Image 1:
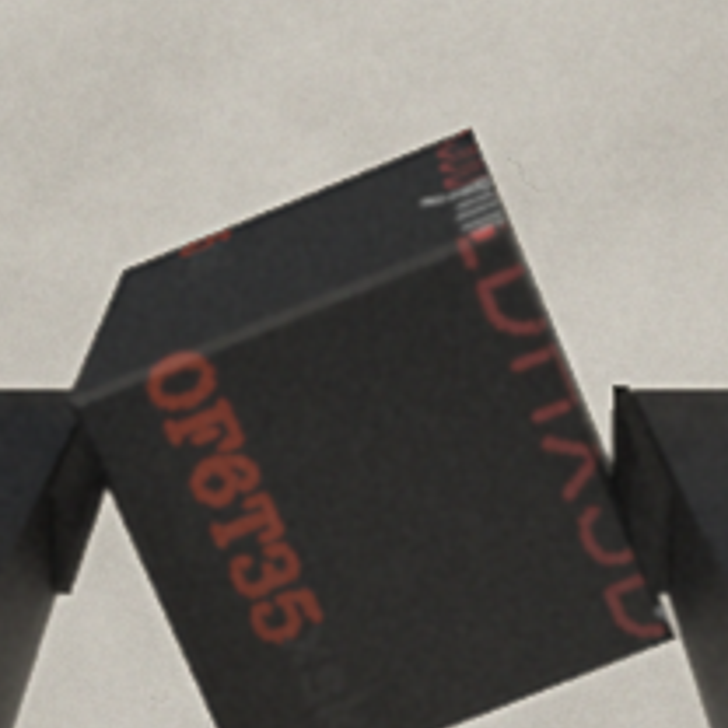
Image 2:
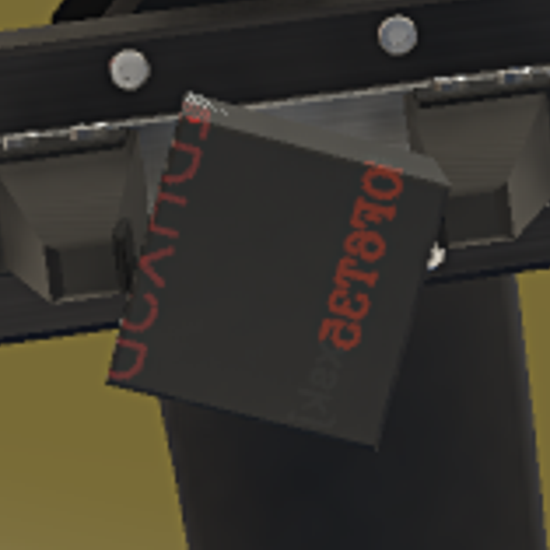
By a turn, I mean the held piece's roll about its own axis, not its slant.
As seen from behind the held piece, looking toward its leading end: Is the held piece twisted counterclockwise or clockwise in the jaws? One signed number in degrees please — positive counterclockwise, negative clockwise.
22.6
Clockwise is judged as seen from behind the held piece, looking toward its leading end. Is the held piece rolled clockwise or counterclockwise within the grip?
Counterclockwise
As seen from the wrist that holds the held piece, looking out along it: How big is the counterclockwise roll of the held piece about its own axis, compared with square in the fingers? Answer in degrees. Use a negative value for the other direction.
22.6
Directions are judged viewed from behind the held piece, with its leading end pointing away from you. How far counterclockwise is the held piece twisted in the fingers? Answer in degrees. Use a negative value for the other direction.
22.6
